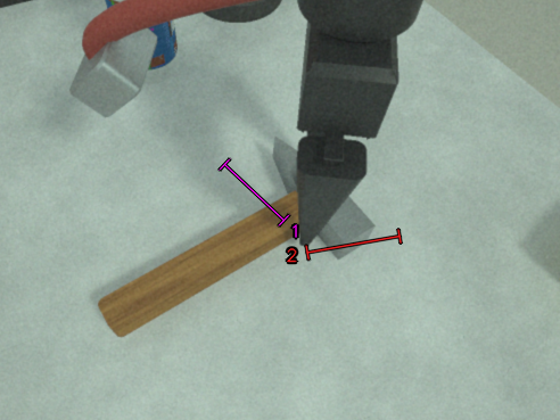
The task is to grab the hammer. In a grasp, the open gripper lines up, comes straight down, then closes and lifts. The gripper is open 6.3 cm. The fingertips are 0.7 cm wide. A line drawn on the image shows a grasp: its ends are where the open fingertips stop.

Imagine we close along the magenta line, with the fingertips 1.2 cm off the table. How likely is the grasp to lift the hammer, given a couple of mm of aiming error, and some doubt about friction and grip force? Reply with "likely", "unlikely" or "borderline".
unlikely
